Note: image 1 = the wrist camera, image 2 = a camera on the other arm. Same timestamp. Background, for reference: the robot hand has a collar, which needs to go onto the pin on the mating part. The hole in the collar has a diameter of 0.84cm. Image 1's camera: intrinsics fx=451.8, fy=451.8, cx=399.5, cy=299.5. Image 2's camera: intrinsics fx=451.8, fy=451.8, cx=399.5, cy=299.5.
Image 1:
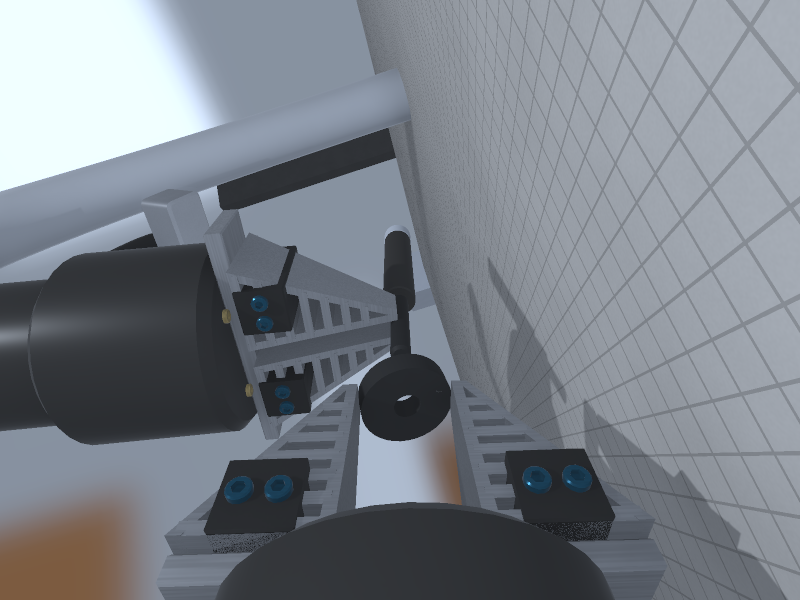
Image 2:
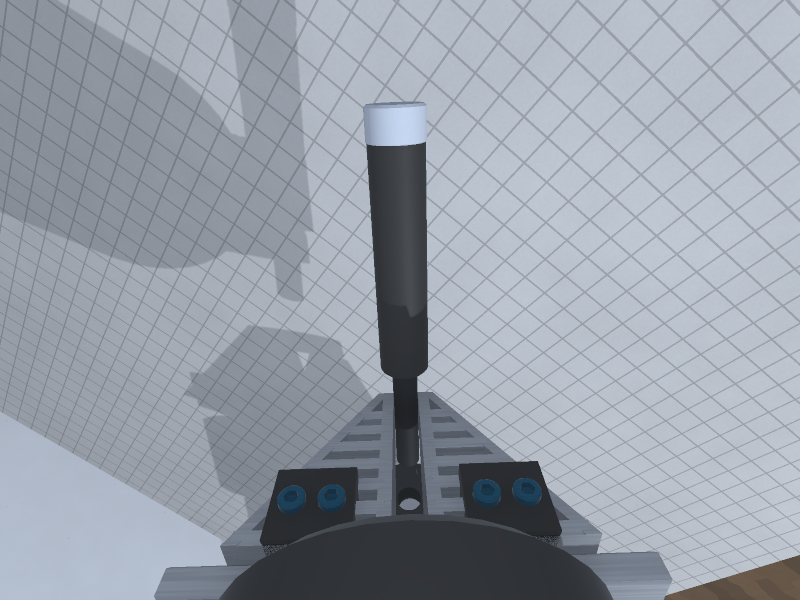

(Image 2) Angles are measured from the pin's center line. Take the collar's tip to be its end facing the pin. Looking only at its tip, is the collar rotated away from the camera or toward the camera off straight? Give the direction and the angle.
Toward the camera, 11°
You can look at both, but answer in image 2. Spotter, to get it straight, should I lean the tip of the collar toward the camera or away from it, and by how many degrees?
Away from the camera, 11°
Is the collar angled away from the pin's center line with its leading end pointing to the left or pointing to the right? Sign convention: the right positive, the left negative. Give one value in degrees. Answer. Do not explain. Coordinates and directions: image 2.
-2
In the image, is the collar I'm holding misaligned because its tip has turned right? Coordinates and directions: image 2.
No
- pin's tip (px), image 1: [400, 355]
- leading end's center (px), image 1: [401, 390]
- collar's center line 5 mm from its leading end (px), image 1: [405, 400]
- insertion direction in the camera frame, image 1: [-0.02, -0.51, 0.86]
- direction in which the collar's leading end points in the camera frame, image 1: [-0.21, -0.46, 0.86]
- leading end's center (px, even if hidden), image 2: [409, 498]
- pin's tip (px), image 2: [408, 460]
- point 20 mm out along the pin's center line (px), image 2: [409, 502]
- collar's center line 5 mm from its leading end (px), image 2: [409, 505]
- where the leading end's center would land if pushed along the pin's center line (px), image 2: [407, 460]
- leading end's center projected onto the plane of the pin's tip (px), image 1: [400, 355]
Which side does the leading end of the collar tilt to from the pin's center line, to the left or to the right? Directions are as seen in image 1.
left
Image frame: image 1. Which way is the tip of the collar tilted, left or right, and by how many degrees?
Left, 11 degrees
